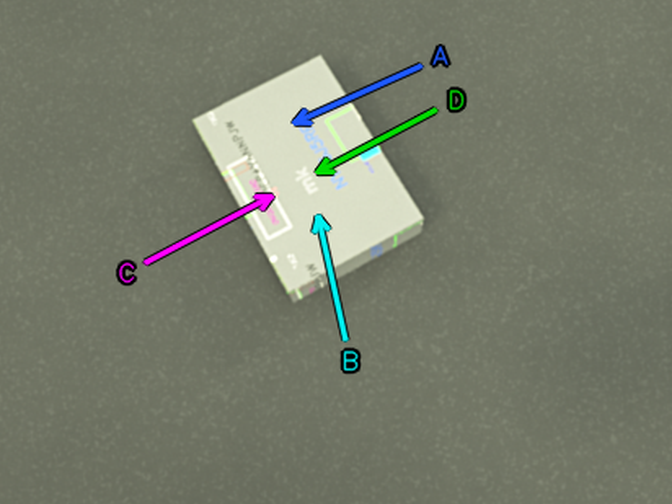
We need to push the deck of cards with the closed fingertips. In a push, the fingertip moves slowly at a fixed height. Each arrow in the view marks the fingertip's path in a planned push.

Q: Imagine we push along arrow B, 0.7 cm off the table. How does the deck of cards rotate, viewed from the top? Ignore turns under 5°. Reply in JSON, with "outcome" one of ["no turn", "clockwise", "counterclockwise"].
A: {"outcome": "no turn"}
